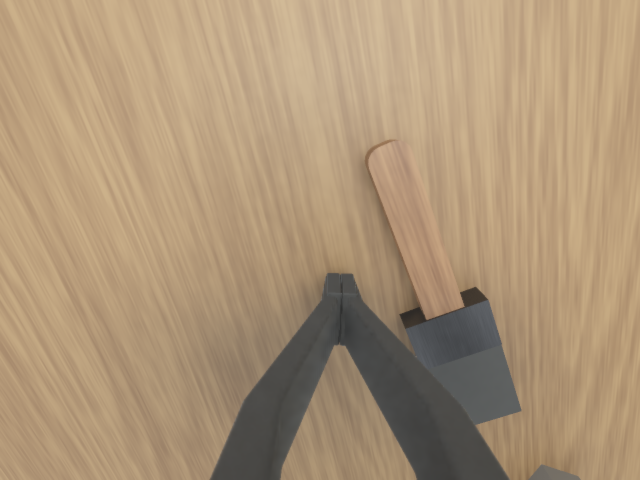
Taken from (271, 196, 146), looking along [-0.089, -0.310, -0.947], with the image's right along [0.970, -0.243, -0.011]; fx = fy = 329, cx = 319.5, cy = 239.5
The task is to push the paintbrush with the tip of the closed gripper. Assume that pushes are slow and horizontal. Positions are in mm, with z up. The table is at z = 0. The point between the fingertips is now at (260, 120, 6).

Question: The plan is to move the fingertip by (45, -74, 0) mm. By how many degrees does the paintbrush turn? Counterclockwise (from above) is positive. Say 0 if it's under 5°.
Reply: 11

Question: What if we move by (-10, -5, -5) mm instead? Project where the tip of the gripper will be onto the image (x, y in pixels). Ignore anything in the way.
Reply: (321, 306)

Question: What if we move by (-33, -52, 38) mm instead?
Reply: (293, 461)

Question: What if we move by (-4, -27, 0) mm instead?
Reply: (342, 346)
